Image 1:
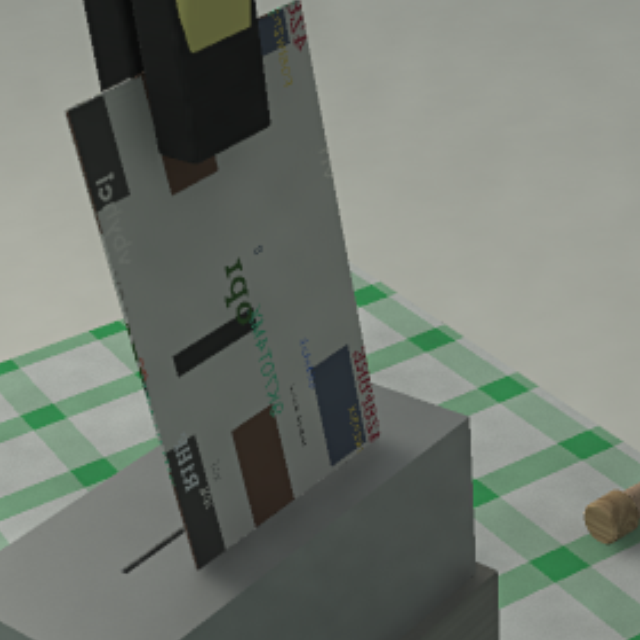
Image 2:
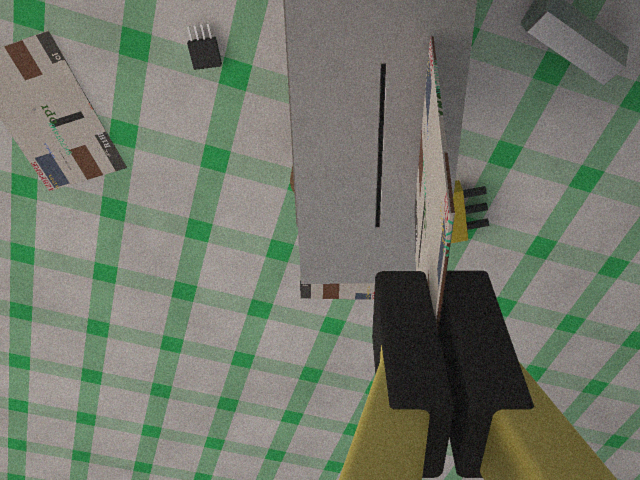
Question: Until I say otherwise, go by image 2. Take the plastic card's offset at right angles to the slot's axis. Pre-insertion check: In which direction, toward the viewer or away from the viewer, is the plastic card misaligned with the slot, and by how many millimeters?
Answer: Toward the viewer, 4.5 mm
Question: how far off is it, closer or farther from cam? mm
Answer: closer, 4.5 mm
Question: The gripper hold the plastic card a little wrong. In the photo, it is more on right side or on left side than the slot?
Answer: Right side
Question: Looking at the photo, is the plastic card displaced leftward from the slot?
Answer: No
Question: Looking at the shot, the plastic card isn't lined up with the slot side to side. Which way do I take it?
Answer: Left
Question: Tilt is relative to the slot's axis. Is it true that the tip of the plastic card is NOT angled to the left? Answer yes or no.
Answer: yes
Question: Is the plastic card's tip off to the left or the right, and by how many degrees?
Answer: The right, 6.0°
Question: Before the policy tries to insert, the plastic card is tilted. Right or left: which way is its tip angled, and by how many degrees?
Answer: Right, 6.0 degrees
